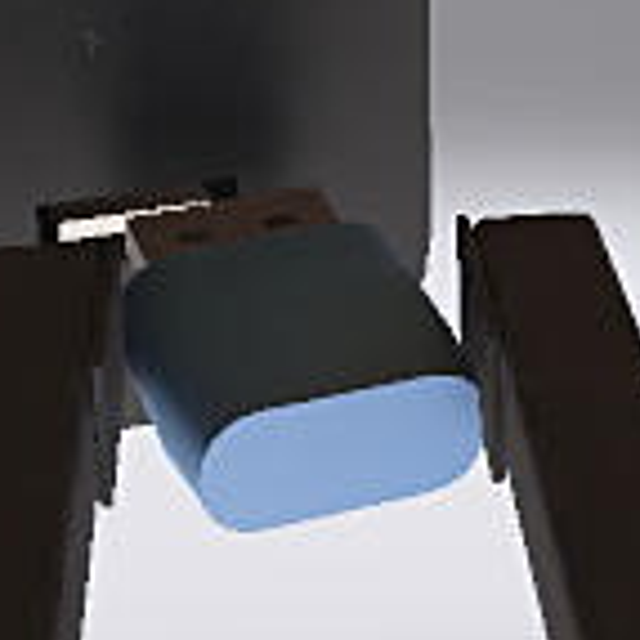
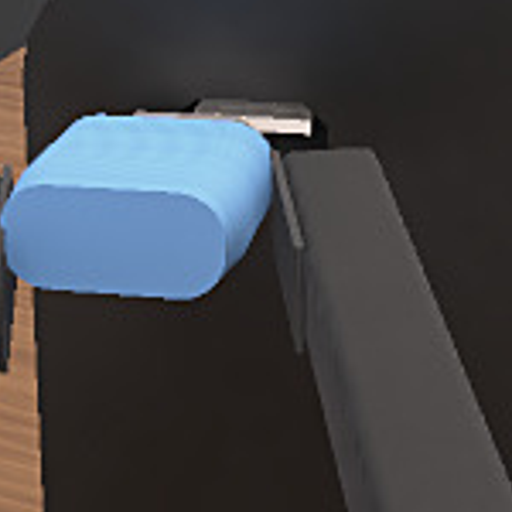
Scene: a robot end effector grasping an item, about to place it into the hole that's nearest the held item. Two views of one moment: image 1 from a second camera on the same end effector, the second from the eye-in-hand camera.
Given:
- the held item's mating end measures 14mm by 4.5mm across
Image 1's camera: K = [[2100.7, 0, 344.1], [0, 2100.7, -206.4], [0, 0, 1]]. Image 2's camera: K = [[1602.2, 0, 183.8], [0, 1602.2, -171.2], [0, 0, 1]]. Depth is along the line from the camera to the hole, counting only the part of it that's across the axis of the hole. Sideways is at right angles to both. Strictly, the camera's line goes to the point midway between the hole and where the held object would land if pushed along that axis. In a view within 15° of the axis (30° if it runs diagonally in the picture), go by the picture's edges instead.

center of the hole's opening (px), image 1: (139, 225)
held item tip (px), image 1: (221, 226)
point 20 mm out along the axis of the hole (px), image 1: (209, 348)
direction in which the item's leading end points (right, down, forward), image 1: [-0.33, -0.31, 0.89]
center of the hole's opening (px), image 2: (250, 127)
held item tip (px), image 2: (189, 136)
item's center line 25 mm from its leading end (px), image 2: (118, 230)
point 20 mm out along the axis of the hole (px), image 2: (209, 224)
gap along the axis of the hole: 3 mm
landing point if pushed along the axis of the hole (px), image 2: (195, 125)
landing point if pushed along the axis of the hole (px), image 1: (211, 212)
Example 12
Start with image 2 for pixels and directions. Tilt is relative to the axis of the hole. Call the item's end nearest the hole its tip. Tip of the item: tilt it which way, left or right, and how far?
3.6° to the left
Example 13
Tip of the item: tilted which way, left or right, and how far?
3.6° to the right
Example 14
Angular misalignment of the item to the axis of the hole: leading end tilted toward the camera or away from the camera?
away
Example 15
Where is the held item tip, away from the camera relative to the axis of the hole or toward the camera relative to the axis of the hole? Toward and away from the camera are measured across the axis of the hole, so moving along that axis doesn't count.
away
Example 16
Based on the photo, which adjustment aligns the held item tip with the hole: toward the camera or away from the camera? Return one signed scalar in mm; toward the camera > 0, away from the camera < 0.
2
